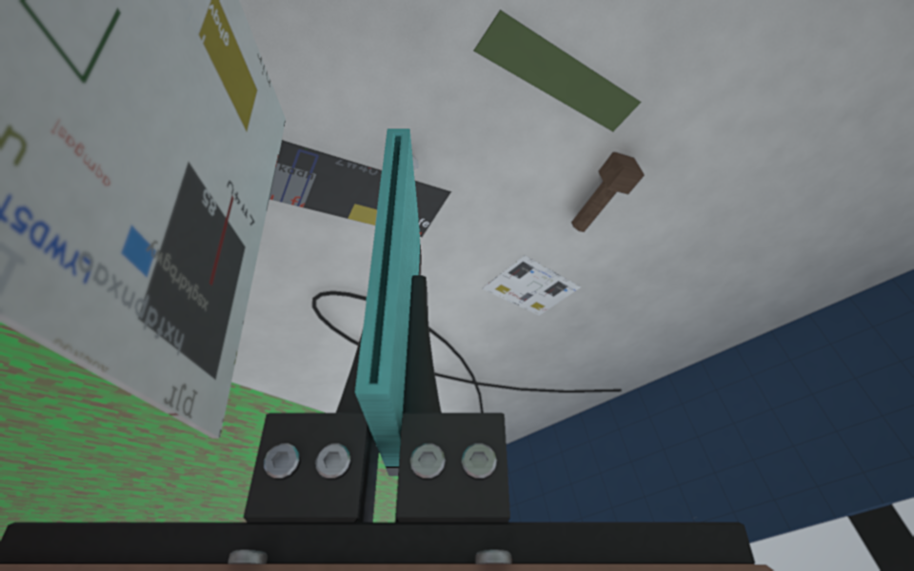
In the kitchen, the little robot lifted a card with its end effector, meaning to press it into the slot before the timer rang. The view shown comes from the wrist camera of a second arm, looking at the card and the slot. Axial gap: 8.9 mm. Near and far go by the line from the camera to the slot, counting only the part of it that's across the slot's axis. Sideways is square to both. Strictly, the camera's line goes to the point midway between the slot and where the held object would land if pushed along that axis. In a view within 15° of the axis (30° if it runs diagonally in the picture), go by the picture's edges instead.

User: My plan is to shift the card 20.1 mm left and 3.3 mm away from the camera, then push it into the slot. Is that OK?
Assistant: Not yet. That move goes the wrong way. Swing the card's rear end 3 degrees right and 5 degrees away from the camera, pivoting on its leading end. Shift the card 20.1 mm right and 3.3 mm away from the camera. Then slide it straight in.
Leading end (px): (256, 251)
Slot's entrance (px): (387, 236)
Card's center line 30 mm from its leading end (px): (145, 79)
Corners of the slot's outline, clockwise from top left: (394, 137), (400, 137), (378, 376), (369, 376)
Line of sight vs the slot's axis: 41 degrees
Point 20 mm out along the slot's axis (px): (372, 143)
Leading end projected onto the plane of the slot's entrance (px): (273, 286)
